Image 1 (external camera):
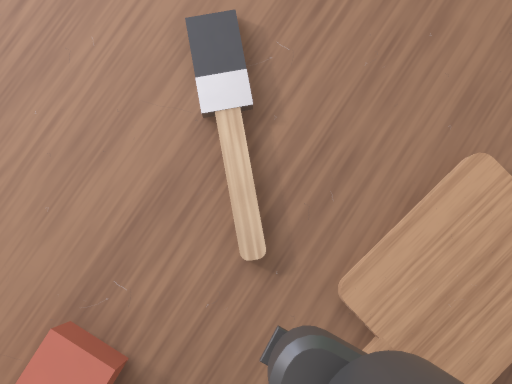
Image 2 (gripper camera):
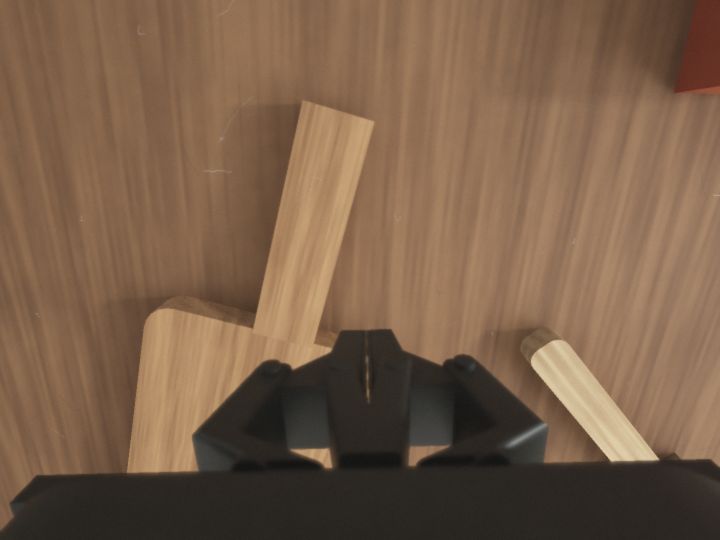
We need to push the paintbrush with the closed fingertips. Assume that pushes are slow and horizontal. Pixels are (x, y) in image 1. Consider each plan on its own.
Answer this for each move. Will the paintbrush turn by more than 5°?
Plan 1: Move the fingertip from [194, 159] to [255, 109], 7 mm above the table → Yes
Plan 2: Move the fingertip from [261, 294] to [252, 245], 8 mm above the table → No
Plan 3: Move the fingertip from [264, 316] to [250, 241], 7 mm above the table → No
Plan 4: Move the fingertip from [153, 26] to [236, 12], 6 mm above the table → Yes
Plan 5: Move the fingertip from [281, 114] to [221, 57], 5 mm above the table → Yes
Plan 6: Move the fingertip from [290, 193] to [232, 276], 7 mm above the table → Yes
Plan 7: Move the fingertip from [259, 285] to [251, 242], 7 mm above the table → No
